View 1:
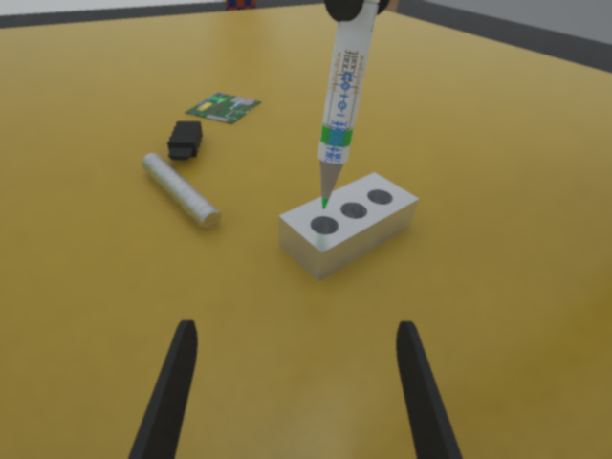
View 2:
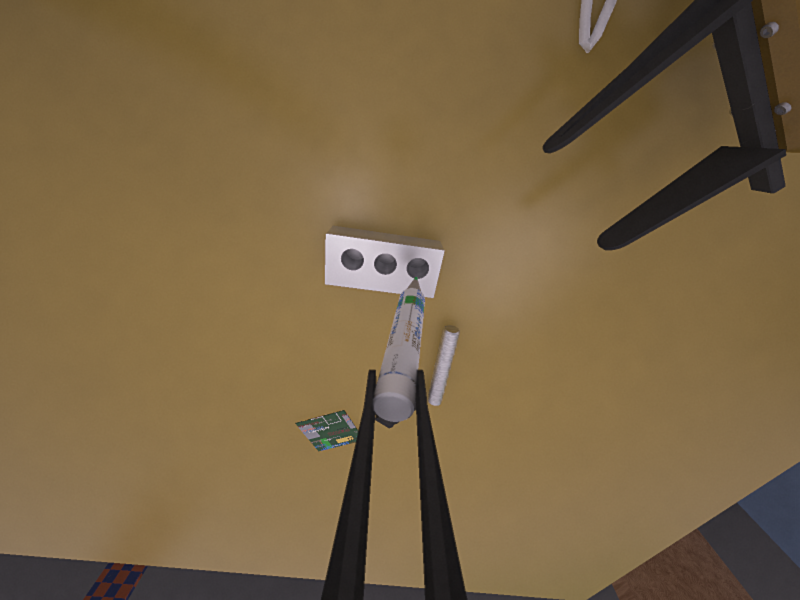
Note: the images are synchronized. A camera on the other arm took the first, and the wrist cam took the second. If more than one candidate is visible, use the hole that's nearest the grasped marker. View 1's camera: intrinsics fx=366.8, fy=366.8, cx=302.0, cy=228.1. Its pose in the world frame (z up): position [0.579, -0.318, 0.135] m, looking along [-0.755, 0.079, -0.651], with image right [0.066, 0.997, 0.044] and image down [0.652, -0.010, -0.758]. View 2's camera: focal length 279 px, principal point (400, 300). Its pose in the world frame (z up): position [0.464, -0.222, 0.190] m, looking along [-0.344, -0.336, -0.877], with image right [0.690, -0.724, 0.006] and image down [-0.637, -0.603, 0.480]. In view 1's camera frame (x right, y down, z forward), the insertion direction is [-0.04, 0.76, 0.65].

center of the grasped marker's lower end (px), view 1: (323, 208)
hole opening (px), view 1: (324, 225)
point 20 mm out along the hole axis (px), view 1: (327, 197)
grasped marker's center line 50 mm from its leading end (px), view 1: (338, 123)
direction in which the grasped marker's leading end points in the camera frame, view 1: [-0.12, 0.82, 0.55]
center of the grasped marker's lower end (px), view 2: (416, 277)
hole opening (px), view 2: (417, 268)
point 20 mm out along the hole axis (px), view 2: (419, 279)
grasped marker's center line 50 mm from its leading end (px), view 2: (409, 315)
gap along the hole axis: 9.6 mm
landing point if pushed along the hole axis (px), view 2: (415, 272)
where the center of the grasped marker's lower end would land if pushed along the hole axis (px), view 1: (322, 221)
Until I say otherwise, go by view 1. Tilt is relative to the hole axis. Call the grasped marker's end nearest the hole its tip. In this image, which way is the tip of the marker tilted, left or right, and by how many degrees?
Left, 3 degrees
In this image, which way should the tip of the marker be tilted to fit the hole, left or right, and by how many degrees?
Right, 3 degrees
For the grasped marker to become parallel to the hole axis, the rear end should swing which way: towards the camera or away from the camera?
towards
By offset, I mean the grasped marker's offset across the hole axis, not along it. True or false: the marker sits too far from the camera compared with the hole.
True
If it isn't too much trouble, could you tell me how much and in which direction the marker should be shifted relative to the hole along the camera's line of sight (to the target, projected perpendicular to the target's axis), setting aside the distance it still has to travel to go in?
3.2 mm toward the camera
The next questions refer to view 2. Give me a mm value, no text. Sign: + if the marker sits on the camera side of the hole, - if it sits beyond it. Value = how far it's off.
-2.8
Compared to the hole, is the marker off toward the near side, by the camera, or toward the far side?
Toward the far side, 2.8 mm.
